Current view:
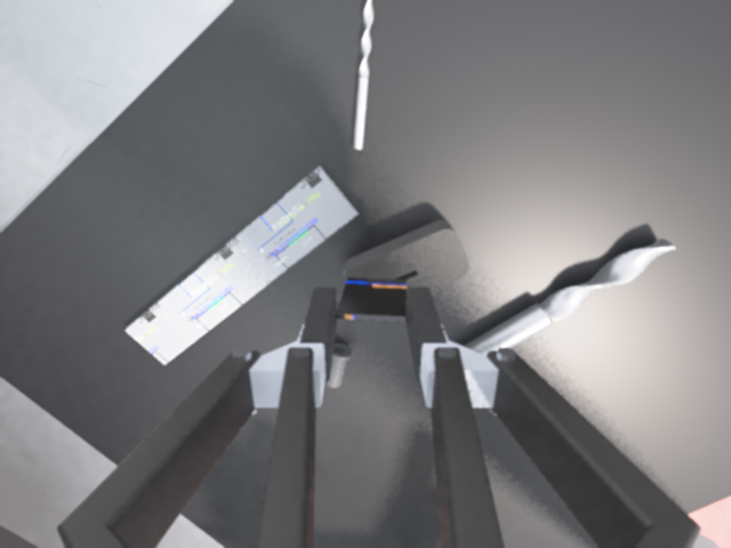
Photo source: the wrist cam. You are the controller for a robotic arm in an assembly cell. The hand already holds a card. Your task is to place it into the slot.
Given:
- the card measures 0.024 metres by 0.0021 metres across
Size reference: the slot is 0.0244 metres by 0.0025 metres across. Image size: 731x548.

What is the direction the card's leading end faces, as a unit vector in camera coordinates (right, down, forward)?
[0.10, -0.40, 0.91]
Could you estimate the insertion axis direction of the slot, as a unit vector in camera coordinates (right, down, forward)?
[0.01, -0.39, 0.92]
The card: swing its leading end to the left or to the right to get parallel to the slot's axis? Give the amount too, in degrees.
left, 5°
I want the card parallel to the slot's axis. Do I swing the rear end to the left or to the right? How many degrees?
right, 5°
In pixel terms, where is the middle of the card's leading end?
x=376, y=280
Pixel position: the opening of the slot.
x=390, y=283
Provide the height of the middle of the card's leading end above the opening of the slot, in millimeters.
3 mm
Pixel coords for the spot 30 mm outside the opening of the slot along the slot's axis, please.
x=394, y=317
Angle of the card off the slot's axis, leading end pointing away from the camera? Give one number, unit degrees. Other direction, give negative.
0
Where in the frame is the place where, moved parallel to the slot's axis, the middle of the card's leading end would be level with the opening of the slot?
x=376, y=277
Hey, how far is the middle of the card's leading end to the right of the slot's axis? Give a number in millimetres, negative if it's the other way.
-5
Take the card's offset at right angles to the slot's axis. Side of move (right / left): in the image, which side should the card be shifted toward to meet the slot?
Right
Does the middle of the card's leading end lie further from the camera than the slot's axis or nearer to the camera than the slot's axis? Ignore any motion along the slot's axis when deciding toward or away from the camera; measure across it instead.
nearer
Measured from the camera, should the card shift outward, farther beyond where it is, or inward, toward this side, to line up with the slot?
Outward
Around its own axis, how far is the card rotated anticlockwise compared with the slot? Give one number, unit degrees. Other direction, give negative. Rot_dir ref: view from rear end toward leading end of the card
-25
